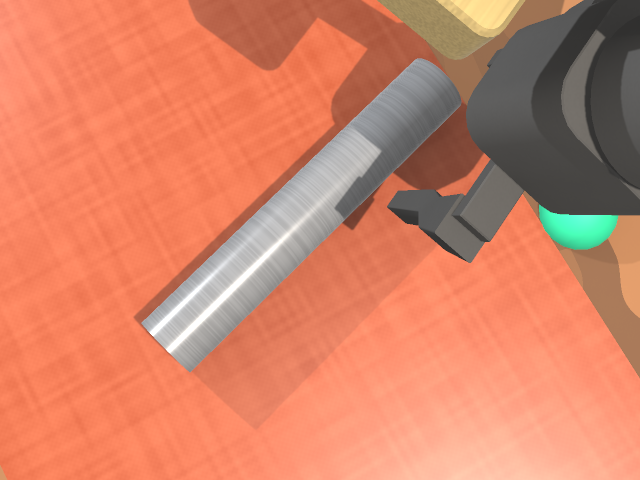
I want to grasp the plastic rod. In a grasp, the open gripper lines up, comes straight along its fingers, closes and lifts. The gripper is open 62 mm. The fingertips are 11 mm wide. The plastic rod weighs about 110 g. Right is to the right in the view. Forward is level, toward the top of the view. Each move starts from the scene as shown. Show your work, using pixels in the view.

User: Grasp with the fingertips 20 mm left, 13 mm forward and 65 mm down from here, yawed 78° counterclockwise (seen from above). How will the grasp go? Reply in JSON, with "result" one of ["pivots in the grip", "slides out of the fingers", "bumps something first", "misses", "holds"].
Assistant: Open fingertips: (340, 110) and (434, 204)
Their height above the table: 10 mm
Way in: clear.
The fingers overlap it by 24 mm from their tips.
Width at the pads: 29 mm
Once gripped, the pads press on it head-on.
Weight: about 110 g
Center of mass: (306, 210)
The pads can hold that.
Answer: {"result": "holds"}

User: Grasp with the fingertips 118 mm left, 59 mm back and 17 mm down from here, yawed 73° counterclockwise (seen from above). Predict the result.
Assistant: Open fingertips: (101, 232) and (195, 357)
Their height above the table: 58 mm
Way in: clear.
Between the pads: nothing. They close 29 mm short of it.
Answer: The fingers miss it, and close on air.

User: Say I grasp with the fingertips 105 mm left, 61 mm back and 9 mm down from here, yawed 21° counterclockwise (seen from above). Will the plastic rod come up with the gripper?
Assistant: Open fingertips: (154, 375) and (199, 218)
Their height above the table: 66 mm
Way in: clear.
Between the pads: nothing. They close 39 mm short of it.
Answer: No

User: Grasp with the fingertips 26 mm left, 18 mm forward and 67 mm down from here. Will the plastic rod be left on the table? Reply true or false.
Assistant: Open fingertips: (335, 200) and (410, 96)
Their height above the table: 8 mm
Way in: a finger hits the plastic rod at (452, 83).
Answer: true
